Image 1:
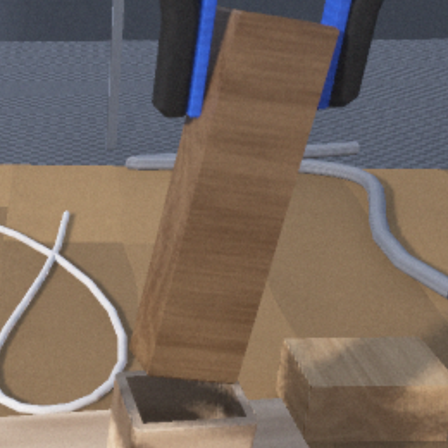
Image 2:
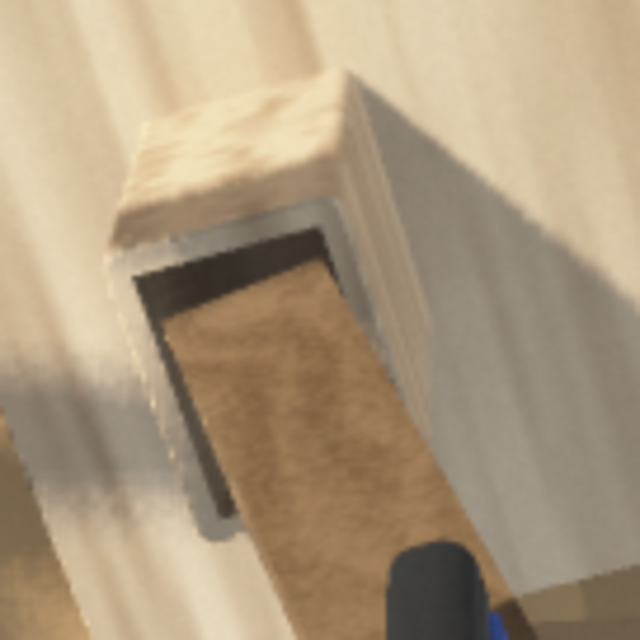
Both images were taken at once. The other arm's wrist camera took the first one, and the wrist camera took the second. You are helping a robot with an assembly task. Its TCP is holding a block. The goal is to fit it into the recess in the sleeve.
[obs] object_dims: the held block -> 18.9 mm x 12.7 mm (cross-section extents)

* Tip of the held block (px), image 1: (180, 368)
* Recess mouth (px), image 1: (184, 396)
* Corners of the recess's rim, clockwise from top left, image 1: (125, 376), (223, 370), (247, 416), (142, 423)
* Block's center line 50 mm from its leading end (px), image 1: (245, 127)
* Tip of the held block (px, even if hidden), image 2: (278, 388)
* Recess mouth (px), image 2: (269, 376)
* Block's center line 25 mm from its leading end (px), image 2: (364, 558)
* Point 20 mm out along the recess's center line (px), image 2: (255, 479)
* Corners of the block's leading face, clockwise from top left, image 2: (169, 321), (313, 263), (382, 451), (244, 507)
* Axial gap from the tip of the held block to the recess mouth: 6 mm
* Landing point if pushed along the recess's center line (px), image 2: (282, 358)
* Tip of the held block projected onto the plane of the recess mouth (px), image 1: (177, 391)
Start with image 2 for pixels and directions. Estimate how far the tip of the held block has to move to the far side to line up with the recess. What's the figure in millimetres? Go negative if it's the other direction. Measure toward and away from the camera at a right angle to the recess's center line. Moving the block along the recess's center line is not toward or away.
2
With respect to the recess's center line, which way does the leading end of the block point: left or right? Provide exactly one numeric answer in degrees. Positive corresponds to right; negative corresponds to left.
-17
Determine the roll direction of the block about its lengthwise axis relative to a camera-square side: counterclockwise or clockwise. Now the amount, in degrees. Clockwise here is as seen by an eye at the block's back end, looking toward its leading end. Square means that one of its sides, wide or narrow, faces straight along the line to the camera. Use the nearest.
Clockwise, 5°
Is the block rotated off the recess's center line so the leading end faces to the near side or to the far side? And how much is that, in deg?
Near side, 5°
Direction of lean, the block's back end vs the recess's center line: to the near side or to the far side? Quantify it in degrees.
Far side, 5°
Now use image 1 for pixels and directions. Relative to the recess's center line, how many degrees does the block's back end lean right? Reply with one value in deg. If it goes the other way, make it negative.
6
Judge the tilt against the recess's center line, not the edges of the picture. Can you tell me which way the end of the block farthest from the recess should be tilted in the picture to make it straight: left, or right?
Left
